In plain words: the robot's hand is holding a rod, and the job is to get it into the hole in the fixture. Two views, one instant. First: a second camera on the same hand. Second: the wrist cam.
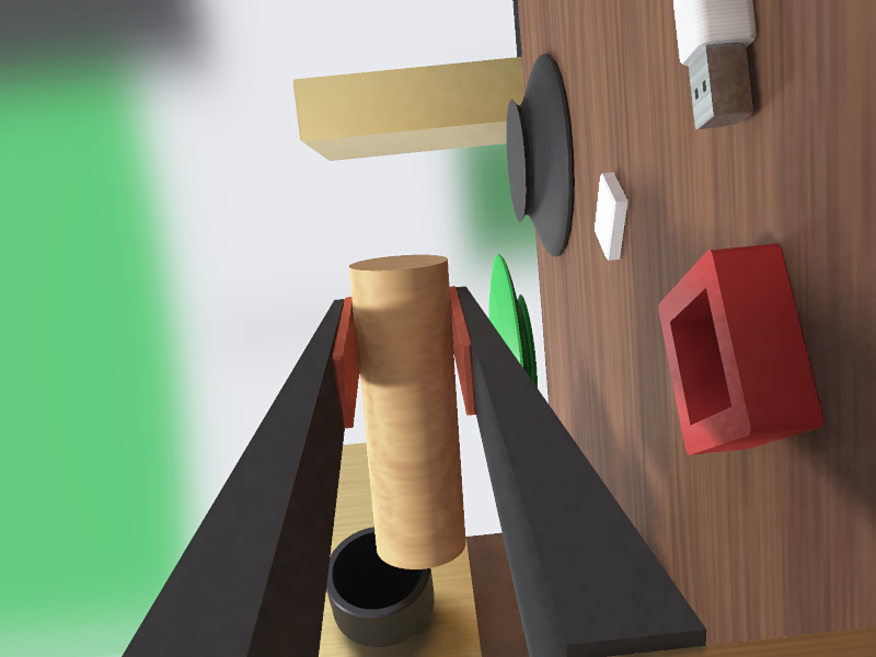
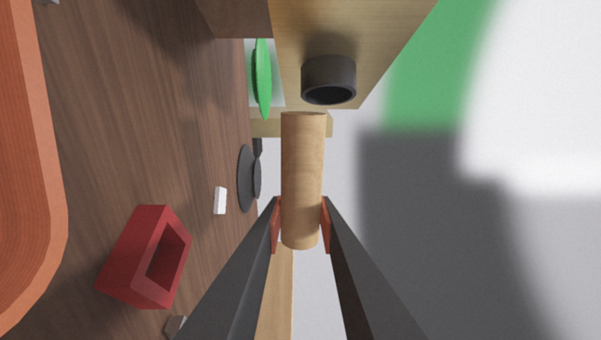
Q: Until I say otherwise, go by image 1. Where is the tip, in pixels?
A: (421, 544)

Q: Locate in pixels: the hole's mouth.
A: (377, 568)

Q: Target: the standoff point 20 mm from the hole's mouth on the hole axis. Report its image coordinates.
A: (367, 518)

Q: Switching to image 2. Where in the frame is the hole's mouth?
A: (328, 96)

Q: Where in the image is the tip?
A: (303, 113)

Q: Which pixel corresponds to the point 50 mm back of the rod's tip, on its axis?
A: (300, 205)

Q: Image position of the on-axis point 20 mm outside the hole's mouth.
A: (328, 136)

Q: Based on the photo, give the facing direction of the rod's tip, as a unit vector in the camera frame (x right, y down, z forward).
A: [0.03, -0.95, -0.31]

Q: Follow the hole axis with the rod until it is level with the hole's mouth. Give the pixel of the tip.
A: (303, 95)

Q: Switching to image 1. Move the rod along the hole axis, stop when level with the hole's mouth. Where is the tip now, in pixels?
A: (424, 565)

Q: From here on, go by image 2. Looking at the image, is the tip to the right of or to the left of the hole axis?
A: Left

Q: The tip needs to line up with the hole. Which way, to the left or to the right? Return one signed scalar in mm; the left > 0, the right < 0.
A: -12

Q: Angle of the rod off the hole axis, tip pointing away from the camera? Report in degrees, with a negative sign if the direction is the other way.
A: -23

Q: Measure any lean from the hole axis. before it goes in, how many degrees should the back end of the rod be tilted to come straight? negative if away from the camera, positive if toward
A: +23°

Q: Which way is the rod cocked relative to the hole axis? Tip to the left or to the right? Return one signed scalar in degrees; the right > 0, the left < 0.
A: 3

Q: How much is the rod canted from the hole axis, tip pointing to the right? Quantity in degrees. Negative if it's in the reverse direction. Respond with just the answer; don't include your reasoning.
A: 3

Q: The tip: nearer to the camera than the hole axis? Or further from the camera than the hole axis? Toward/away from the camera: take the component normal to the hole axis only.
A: Nearer
